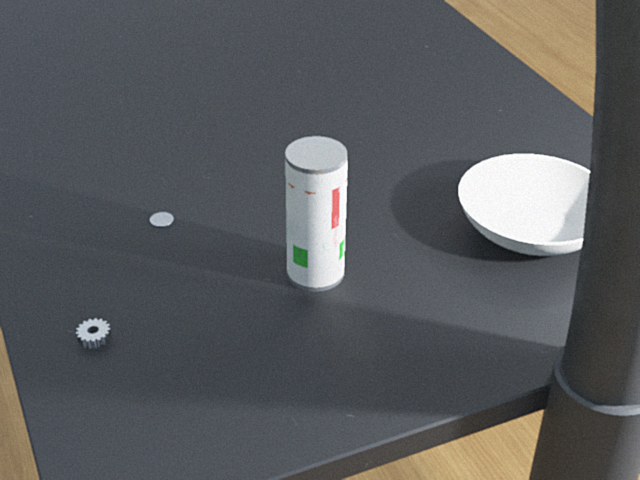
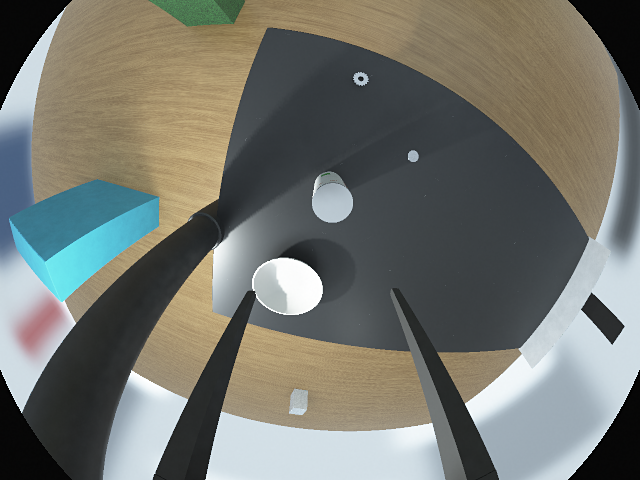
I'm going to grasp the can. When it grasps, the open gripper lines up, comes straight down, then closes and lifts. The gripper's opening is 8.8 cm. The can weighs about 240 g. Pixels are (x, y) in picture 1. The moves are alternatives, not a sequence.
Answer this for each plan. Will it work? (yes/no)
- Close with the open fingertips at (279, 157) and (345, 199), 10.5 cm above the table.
yes
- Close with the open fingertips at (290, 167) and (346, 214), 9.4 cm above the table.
yes
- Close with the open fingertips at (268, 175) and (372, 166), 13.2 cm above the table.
no
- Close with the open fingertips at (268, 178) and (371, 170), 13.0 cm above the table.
no
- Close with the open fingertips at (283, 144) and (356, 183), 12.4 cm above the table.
yes
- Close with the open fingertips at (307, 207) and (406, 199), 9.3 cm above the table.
no
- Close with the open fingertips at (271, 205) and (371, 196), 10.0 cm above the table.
no
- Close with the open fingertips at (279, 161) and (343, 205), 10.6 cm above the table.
yes
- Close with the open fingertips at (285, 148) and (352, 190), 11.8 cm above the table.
yes
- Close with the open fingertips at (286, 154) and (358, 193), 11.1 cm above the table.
yes
